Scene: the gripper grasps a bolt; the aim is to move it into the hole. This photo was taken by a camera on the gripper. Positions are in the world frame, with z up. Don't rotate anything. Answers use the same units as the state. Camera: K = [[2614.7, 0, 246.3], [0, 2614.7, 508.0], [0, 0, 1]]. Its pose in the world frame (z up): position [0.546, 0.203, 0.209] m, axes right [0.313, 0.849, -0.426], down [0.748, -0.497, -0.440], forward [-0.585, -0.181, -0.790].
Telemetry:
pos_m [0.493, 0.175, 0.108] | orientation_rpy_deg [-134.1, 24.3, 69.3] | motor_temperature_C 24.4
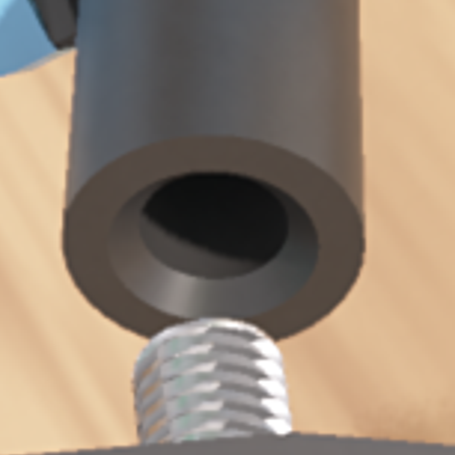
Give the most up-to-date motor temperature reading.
24.4 C
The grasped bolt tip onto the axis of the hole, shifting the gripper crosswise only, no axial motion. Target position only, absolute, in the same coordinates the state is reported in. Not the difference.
[0.493, 0.173, 0.103]
